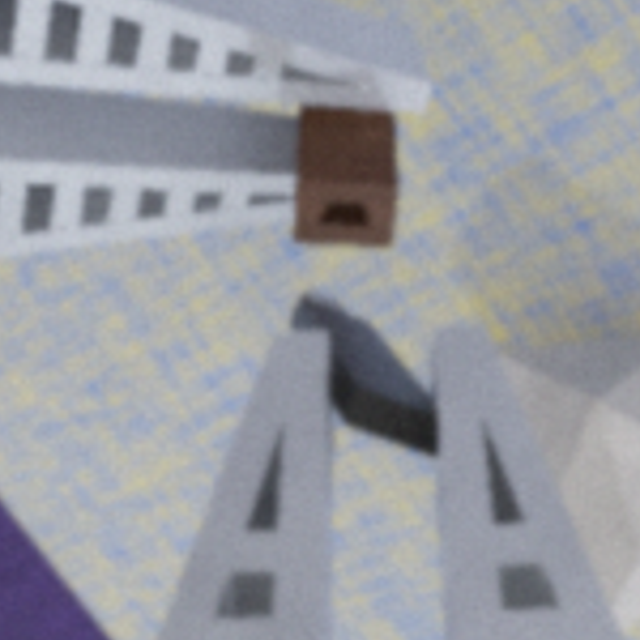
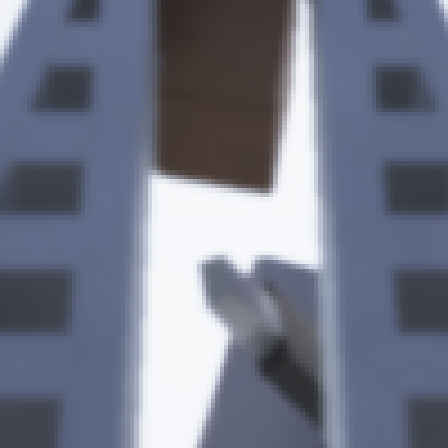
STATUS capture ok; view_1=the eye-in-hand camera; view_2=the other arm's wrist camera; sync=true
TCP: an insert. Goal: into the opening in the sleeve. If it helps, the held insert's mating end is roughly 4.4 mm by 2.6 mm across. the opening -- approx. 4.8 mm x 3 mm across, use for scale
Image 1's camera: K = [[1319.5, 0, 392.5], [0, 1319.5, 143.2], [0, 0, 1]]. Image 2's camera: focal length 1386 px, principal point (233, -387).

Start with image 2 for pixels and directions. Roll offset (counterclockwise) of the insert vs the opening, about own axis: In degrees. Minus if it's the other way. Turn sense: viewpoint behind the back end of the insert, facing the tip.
-22
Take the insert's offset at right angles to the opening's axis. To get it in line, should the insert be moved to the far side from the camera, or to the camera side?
To the far side from the camera, 2.3 mm.
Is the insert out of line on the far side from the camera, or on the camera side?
On the camera side, 2.3 mm.
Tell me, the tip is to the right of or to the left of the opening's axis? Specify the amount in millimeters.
0.5 mm left
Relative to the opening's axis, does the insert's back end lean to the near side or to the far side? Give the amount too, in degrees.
3° to the far side
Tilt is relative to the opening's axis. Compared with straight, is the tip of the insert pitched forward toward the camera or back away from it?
The tip is pitched forward toward the camera.
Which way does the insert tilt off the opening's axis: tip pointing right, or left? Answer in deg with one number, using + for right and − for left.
-35
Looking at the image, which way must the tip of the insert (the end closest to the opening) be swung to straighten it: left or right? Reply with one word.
right
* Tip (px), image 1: (318, 306)
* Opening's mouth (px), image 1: (345, 215)
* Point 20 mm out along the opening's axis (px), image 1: (344, 366)
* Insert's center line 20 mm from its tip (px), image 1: (354, 359)
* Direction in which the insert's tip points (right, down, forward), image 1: [-0.19, -0.08, 0.98]
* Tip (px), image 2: (214, 277)
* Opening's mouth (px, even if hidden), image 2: (226, 128)
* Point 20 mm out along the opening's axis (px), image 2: (219, 312)
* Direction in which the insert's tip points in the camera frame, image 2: [-0.54, -0.73, -0.42]
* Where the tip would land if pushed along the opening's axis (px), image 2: (219, 155)
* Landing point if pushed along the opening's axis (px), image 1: (320, 214)
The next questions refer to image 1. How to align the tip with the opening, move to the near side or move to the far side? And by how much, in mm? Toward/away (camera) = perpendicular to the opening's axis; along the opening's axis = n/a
0.0 mm
